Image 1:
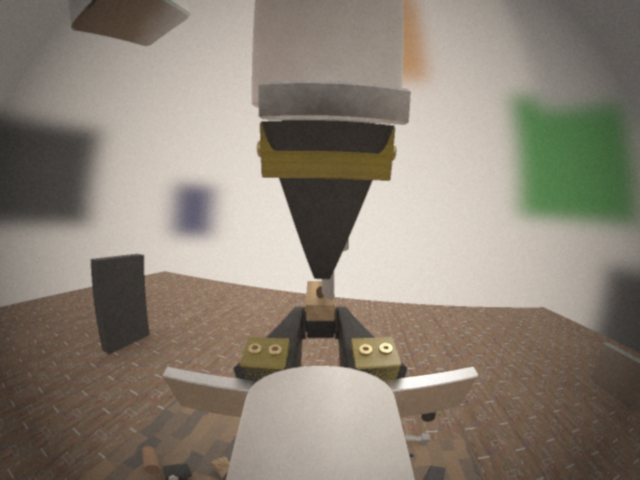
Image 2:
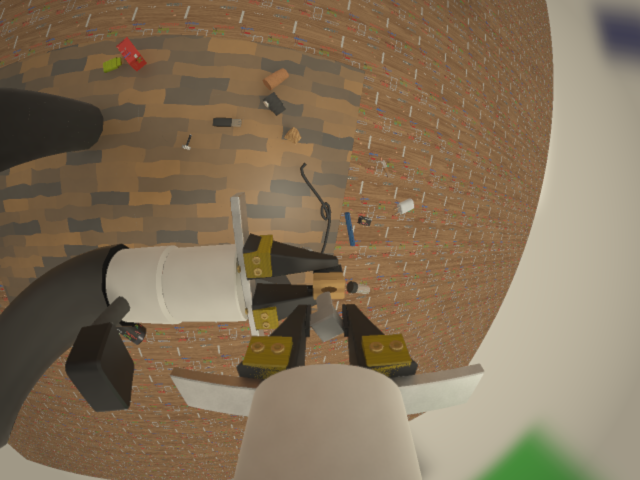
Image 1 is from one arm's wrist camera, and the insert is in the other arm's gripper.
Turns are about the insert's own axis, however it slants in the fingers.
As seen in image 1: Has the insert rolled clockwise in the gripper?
no
